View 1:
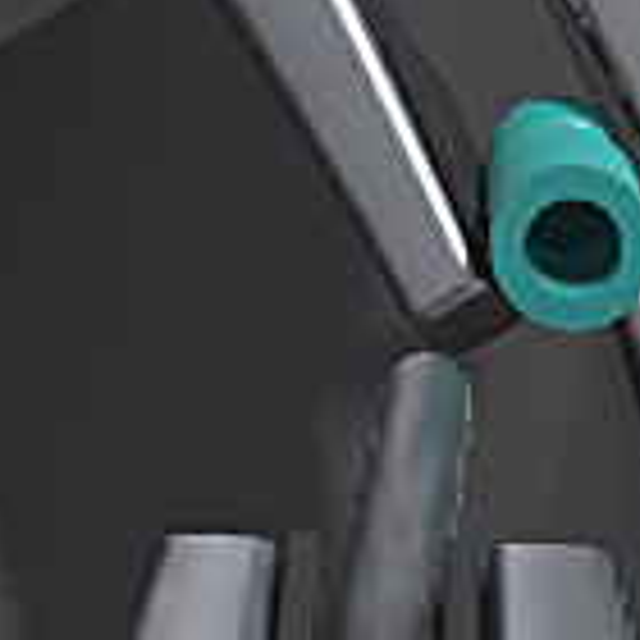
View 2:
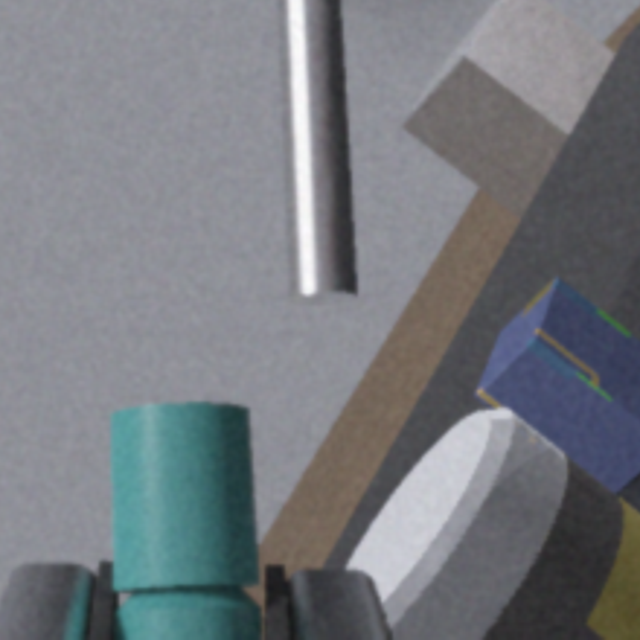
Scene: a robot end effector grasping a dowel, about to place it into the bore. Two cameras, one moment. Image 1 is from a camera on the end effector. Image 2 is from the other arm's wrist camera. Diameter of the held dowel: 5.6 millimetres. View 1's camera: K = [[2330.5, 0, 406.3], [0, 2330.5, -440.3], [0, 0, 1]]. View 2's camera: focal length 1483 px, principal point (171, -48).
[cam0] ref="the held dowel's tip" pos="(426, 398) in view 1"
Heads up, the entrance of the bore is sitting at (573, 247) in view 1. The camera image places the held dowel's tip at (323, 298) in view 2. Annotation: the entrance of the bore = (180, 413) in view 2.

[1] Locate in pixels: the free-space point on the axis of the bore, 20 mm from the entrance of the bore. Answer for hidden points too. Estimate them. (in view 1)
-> (592, 342)

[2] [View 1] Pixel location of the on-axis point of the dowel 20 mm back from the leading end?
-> (405, 521)

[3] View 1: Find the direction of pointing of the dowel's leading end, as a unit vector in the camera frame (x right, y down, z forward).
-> [0.06, 0.04, 1.00]

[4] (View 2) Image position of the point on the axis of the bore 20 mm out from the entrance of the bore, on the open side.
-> (169, 161)

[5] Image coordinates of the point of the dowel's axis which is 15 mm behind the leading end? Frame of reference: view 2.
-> (314, 117)

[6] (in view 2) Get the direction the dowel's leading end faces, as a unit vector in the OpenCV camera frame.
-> [0.01, 0.91, -0.41]

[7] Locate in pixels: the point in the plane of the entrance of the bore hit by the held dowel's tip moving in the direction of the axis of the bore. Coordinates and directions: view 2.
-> (332, 408)

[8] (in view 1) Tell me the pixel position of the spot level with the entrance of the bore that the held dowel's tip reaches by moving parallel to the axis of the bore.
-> (427, 355)

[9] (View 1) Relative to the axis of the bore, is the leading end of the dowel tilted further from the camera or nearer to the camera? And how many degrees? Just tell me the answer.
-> Further, 0.6°

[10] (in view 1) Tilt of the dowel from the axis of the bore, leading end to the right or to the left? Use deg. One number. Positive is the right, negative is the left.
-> 2.6

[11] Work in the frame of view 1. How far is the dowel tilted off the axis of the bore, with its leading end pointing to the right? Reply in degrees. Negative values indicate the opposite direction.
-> 2.6

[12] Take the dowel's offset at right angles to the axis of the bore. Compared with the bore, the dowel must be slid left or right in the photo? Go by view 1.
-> Right

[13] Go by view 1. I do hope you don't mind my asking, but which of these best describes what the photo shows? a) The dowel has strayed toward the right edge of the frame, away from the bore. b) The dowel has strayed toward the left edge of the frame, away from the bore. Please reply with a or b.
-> b

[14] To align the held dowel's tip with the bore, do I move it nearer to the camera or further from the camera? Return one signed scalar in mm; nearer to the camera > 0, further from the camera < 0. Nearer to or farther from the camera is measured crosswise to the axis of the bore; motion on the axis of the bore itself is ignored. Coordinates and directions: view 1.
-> 6

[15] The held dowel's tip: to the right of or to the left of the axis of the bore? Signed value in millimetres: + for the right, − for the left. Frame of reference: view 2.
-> 12

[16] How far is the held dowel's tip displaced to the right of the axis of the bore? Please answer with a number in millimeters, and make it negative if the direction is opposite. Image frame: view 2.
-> 12
